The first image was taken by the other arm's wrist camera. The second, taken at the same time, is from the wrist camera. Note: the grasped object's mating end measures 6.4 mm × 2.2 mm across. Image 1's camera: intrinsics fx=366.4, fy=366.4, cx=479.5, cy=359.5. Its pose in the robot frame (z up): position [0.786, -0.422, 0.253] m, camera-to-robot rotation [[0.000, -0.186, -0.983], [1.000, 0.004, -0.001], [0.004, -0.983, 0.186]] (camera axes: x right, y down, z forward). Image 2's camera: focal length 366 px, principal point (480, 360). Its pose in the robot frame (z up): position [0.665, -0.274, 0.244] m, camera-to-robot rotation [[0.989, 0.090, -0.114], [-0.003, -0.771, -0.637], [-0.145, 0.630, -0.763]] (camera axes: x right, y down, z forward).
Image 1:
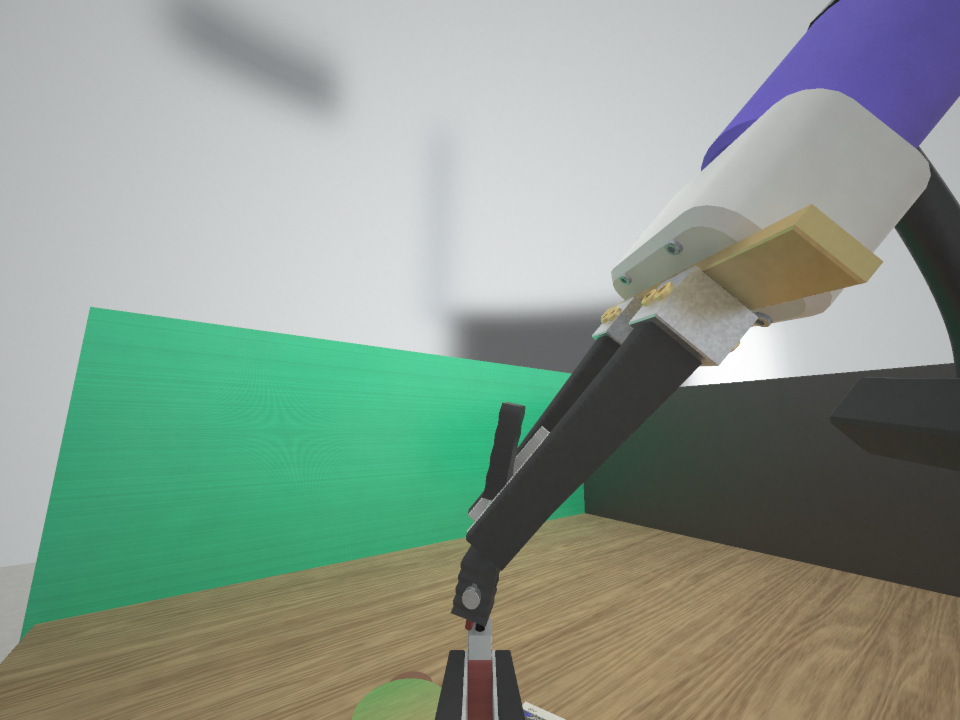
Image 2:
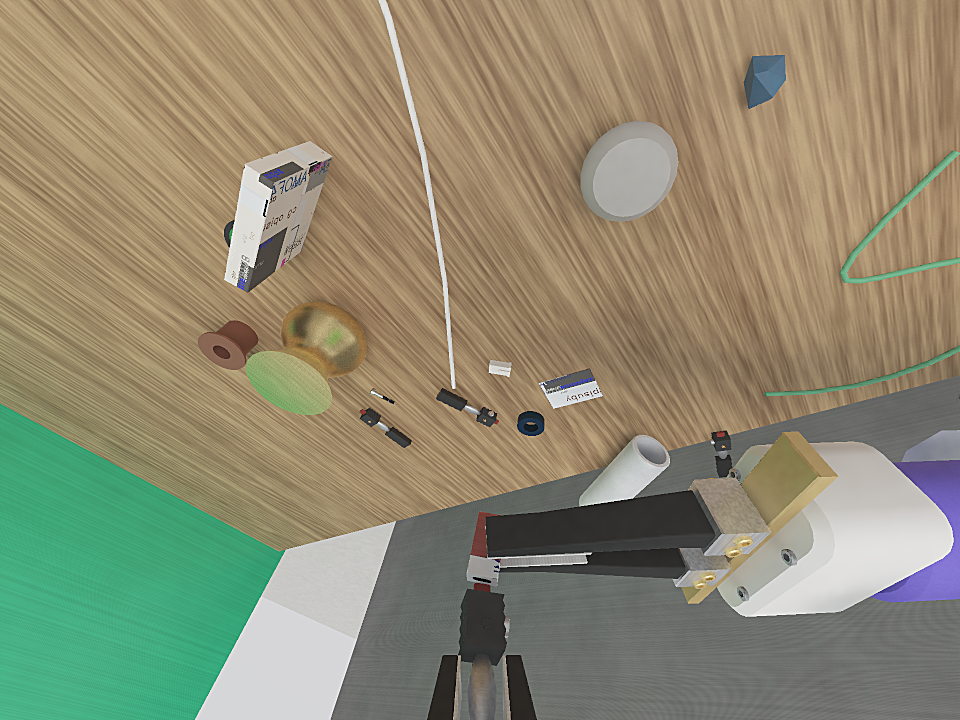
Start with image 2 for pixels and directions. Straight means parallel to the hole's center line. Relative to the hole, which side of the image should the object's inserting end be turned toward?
Right
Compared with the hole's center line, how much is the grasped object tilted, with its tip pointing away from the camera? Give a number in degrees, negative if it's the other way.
+13
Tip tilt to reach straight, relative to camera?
13° toward the camera.
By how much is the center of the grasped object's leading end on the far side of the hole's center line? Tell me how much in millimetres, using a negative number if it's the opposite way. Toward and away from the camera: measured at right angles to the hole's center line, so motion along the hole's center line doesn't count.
+3
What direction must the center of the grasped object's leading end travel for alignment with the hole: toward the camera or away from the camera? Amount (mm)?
Toward, 3 mm
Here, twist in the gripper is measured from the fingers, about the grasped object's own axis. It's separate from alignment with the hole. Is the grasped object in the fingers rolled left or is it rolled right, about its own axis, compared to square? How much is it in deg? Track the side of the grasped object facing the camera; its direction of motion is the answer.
Right, 14 degrees
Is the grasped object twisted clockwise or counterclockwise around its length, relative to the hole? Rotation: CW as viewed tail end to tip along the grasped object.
Clockwise
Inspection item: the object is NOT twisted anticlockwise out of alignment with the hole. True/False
True
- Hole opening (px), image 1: (480, 626)
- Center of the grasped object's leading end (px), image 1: (469, 624)
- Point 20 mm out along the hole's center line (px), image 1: (480, 556)
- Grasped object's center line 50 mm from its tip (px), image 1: (501, 466)
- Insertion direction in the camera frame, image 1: [0.00, 0.97, -0.23]
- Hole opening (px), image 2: (481, 579)
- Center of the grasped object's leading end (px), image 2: (482, 585)
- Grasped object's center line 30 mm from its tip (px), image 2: (482, 687)
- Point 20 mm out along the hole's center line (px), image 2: (470, 646)
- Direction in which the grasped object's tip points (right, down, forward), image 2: [0.01, -0.47, 0.88]
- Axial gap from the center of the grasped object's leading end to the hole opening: 1 mm
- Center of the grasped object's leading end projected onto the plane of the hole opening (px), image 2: (482, 583)
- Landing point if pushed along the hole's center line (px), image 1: (469, 626)
